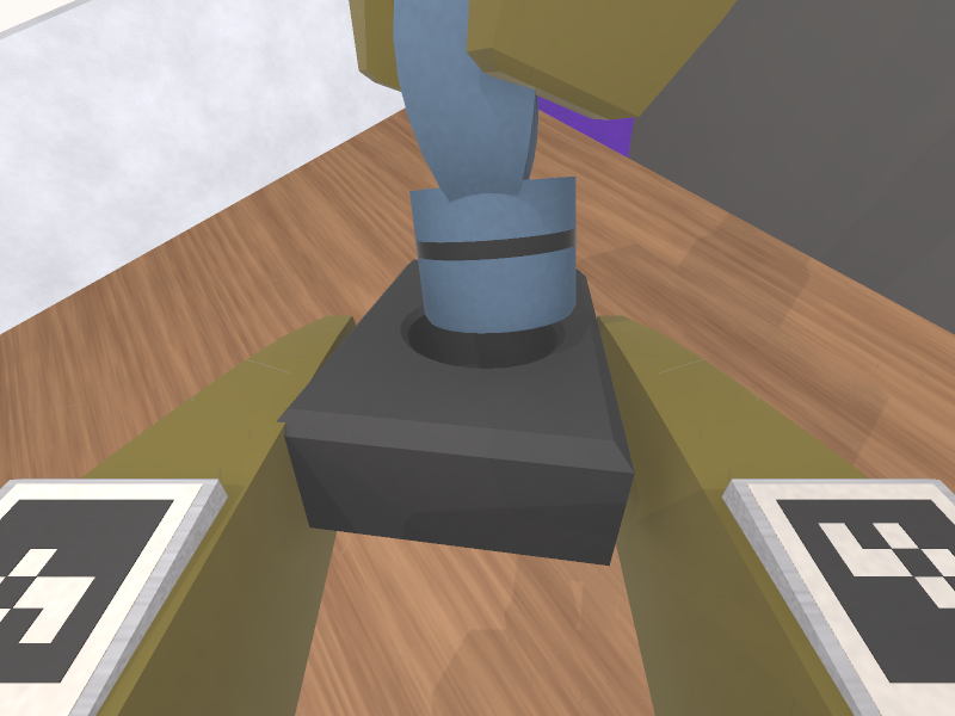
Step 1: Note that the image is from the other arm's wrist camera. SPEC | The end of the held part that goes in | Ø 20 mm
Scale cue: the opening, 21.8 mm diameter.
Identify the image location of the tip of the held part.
(499, 311)

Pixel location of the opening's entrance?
(482, 326)

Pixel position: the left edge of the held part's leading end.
(429, 316)

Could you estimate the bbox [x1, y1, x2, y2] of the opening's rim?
[407, 297, 557, 364]

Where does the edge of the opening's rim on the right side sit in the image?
(557, 329)

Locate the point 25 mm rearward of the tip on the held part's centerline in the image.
(486, 99)

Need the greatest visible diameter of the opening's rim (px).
150 px

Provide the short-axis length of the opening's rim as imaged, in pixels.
66 px

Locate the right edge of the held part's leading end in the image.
(571, 306)

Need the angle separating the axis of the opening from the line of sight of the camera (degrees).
64 degrees

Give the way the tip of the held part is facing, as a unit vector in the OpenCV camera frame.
[0.08, 0.93, 0.35]

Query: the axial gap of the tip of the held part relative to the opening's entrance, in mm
3.9 mm

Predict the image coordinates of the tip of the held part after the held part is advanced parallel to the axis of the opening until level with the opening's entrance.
(498, 337)

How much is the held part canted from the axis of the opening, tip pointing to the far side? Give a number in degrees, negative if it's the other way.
-9

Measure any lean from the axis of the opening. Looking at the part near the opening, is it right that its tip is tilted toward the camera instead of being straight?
Yes

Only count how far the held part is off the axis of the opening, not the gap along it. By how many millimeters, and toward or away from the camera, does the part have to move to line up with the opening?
3.4 mm away from the camera.

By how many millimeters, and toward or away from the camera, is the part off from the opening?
3.4 mm toward the camera.

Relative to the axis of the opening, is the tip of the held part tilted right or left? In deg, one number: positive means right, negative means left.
+6

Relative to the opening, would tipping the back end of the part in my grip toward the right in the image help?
Yes

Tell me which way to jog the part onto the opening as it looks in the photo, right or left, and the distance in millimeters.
Left, 2.3 millimeters

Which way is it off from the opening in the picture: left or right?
Right
